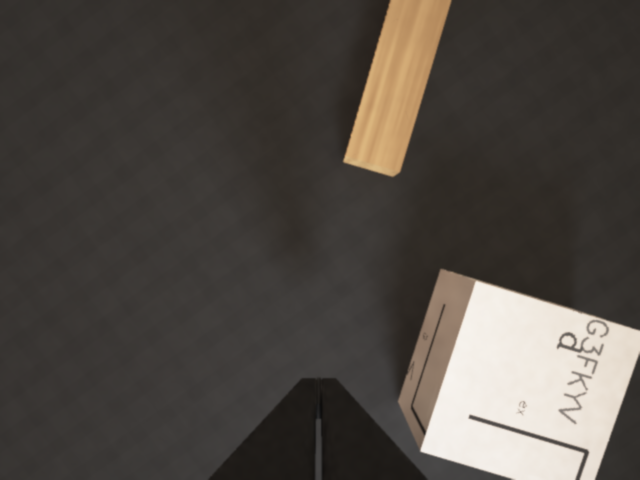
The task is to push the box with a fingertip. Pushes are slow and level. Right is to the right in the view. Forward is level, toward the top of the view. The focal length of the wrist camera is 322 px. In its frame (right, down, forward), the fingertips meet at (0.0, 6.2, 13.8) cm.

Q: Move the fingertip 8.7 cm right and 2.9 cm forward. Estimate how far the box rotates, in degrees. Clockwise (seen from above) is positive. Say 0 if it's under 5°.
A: 38

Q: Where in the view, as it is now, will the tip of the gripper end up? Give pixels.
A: (523, 315)

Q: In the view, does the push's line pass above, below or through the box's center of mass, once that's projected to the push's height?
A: Above it
